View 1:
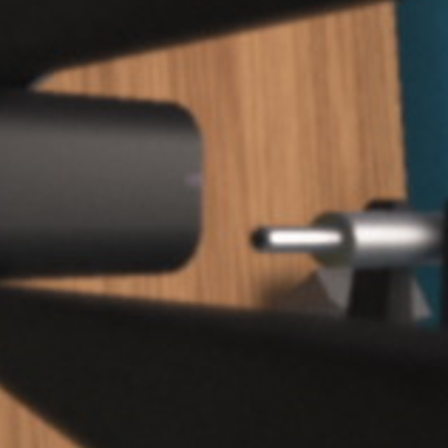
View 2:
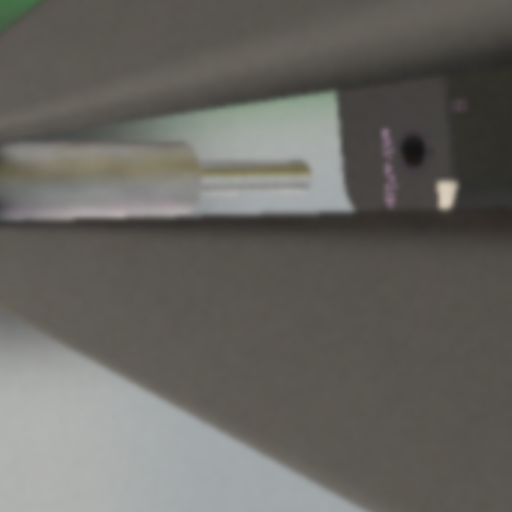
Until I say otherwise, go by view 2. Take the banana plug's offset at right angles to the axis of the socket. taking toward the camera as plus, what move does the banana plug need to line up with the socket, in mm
-2.7 mm
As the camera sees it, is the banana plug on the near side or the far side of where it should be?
the near side
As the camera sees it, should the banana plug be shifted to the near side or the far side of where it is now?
the far side
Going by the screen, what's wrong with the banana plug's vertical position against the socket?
It's low
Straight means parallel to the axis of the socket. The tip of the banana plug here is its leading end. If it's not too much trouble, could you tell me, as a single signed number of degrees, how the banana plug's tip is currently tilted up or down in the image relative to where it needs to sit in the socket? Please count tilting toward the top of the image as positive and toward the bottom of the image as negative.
-3.4°
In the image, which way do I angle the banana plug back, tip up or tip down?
Tip up
